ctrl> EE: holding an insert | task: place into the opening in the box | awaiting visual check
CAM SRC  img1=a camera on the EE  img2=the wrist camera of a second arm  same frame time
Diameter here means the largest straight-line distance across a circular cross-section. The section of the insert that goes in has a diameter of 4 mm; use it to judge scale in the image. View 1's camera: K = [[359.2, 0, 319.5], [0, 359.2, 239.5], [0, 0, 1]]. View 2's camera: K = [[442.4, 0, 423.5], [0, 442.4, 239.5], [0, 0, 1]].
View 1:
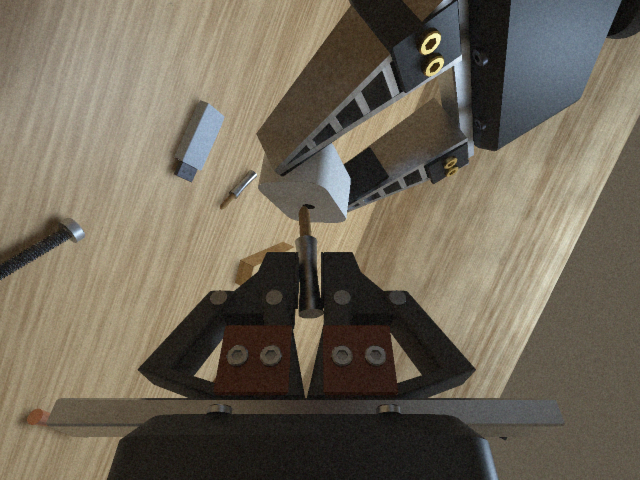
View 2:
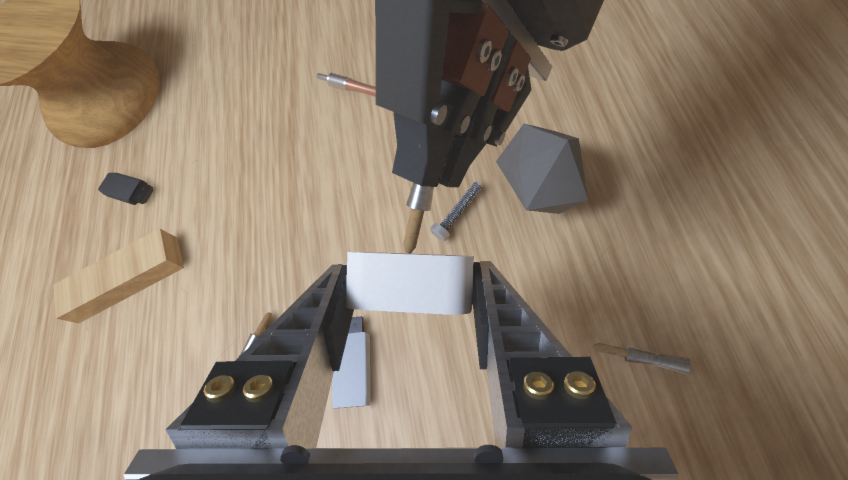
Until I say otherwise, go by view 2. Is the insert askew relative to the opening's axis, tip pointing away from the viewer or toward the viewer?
Away
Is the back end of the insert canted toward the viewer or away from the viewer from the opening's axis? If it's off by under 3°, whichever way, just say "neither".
Toward
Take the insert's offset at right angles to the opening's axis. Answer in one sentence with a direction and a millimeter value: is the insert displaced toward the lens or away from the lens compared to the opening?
It is displaced 2 mm away from the lens.
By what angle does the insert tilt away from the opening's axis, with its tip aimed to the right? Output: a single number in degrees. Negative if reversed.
-10
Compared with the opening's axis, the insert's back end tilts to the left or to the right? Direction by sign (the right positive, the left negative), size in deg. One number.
+10
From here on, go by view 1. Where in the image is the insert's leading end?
(303, 207)
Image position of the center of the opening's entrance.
(308, 206)
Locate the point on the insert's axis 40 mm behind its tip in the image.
(310, 312)
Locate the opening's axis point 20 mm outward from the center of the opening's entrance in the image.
(300, 260)
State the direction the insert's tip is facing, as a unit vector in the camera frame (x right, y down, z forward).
[-0.08, -0.83, 0.55]
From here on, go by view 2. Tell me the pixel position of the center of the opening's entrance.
(407, 253)
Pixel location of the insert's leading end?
(408, 252)
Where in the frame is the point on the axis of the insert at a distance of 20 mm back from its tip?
(422, 189)
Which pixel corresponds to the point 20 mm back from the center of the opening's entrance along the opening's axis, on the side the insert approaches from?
(409, 188)
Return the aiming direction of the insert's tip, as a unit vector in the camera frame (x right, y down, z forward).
[-0.22, 0.93, 0.29]
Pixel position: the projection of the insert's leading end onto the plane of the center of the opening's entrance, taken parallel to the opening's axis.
(408, 253)
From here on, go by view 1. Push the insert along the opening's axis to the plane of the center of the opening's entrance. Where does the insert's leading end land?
(304, 206)
